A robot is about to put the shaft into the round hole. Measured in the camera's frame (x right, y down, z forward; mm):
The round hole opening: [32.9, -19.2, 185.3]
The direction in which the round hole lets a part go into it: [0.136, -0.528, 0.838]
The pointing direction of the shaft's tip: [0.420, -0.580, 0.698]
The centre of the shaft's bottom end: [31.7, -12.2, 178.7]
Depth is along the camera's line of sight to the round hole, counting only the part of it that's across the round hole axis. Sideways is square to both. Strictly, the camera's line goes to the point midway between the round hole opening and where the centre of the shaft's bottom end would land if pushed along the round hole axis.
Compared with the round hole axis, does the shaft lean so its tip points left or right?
Right

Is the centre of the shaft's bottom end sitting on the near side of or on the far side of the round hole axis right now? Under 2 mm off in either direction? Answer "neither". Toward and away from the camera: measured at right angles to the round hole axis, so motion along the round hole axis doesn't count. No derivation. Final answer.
Far side

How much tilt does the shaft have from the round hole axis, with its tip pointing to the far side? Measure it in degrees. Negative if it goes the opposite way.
-5

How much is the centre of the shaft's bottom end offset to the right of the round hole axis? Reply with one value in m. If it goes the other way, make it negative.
-0.0002
